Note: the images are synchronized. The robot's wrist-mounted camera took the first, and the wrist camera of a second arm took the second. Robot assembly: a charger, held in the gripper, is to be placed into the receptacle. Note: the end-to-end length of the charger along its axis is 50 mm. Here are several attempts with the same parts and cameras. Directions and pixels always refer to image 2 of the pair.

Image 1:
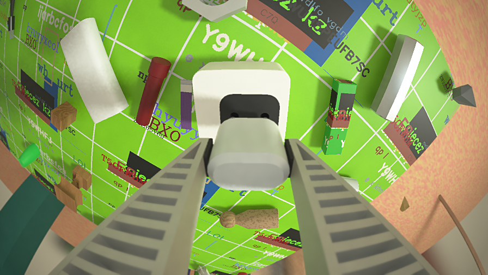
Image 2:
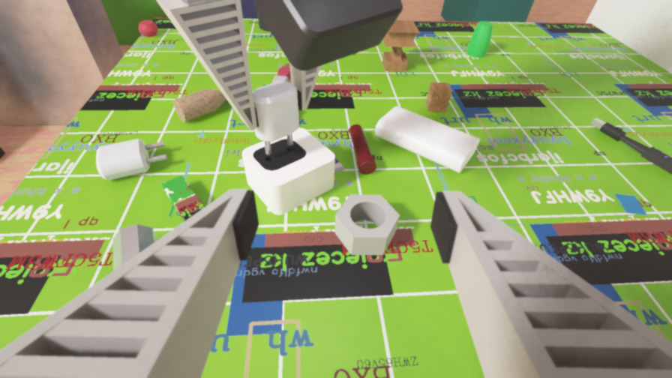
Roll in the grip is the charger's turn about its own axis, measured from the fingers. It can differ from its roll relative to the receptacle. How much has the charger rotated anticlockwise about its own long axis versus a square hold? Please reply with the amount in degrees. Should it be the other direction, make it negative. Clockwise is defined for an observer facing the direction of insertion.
0
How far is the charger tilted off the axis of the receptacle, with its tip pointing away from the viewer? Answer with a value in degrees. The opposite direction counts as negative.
0
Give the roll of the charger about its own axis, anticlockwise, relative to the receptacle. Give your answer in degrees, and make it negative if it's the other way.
0
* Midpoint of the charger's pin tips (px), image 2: [279, 148]
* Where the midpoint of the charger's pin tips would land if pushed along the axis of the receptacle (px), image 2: [280, 153]

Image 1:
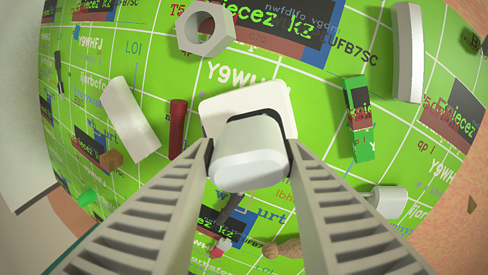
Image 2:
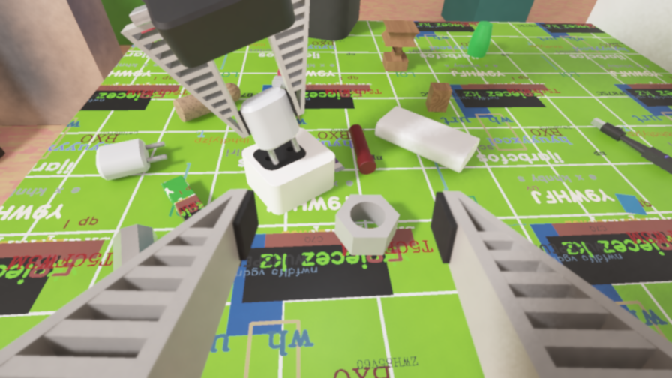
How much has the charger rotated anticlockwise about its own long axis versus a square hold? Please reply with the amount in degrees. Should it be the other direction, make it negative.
15
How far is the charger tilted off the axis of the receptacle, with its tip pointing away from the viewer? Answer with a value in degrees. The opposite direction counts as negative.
-7
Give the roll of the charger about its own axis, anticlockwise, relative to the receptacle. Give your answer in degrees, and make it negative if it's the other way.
-3
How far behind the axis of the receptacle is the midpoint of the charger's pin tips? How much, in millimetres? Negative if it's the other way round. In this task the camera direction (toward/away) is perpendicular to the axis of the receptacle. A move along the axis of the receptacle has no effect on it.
-9
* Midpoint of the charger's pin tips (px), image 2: [287, 157]
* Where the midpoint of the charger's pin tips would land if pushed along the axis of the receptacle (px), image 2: [287, 161]

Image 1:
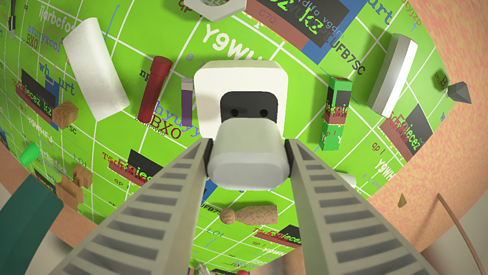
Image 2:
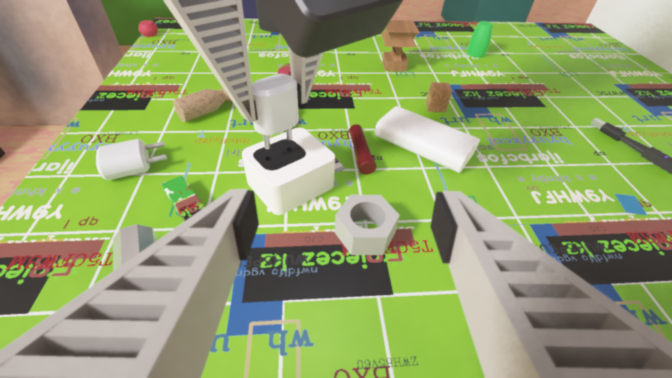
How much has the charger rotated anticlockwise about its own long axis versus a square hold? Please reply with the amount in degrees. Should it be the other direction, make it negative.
0
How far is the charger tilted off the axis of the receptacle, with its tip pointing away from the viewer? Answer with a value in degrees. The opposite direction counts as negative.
0
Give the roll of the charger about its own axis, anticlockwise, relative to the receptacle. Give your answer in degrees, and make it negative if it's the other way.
0
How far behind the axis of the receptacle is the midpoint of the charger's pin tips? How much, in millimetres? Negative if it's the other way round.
0
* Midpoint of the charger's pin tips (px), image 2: [278, 143]
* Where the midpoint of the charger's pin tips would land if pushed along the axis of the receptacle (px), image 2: [279, 153]

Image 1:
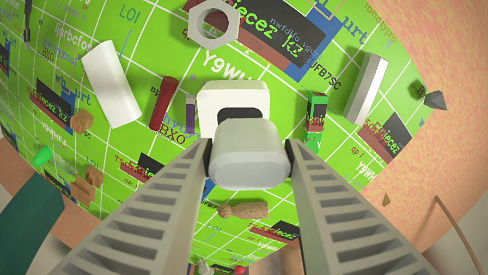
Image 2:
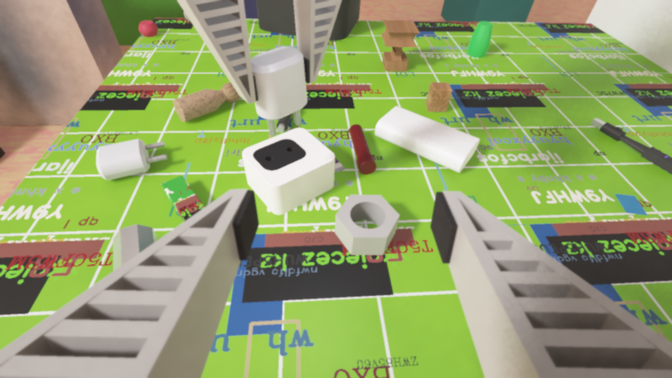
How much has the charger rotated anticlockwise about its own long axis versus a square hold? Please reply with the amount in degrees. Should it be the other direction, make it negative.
0
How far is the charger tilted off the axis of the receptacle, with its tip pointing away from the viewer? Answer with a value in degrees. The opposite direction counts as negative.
2
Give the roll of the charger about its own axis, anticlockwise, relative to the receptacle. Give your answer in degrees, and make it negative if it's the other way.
0
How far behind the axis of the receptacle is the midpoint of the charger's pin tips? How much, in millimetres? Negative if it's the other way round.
-21
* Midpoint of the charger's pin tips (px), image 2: [285, 128]
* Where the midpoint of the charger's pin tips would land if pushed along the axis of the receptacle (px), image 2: [289, 171]
